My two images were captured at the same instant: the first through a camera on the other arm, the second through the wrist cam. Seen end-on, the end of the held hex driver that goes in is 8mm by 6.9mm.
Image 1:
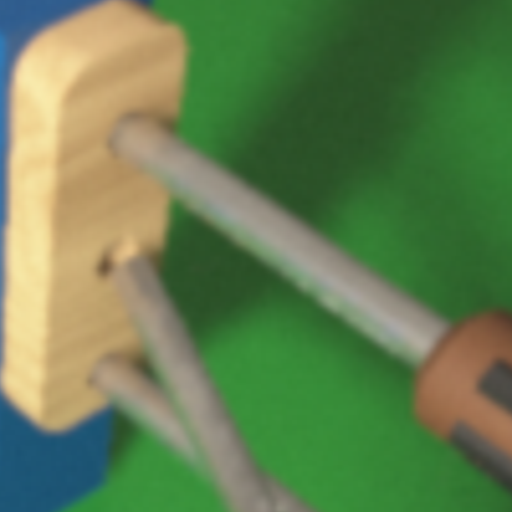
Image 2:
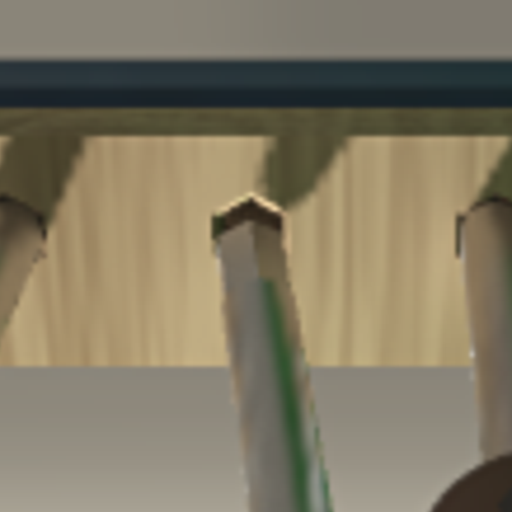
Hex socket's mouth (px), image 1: (116, 259)
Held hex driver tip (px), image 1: (129, 268)
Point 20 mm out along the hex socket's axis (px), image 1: (195, 319)
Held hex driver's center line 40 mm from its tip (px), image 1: (219, 446)
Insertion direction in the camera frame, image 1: [-0.59, -0.59, 0.55]
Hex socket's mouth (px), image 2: (251, 235)
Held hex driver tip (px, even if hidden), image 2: (249, 245)
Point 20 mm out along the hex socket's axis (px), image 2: (239, 305)
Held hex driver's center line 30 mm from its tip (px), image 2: (279, 442)
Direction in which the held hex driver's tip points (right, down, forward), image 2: [-0.14, -0.71, 0.69]
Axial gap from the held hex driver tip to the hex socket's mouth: 3.2 mm
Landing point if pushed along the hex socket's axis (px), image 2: (251, 234)
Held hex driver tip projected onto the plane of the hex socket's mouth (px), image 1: (116, 259)
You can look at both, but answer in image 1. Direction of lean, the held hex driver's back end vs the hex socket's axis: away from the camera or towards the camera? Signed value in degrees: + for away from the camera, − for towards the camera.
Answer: -6
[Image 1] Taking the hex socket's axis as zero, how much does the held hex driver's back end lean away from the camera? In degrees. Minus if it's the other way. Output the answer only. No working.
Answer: -6
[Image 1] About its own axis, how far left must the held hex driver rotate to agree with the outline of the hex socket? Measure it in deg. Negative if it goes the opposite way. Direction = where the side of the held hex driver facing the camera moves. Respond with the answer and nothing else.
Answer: 2
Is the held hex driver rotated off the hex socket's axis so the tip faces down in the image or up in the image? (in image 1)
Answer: Up
